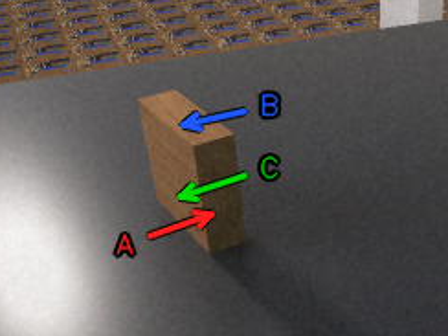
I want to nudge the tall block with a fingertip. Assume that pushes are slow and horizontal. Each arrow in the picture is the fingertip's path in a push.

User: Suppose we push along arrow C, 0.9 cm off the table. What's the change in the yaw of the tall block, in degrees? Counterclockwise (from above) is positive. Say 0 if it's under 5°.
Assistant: 32

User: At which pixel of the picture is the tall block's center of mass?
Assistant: [191, 170]

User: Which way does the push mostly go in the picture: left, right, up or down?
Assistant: left
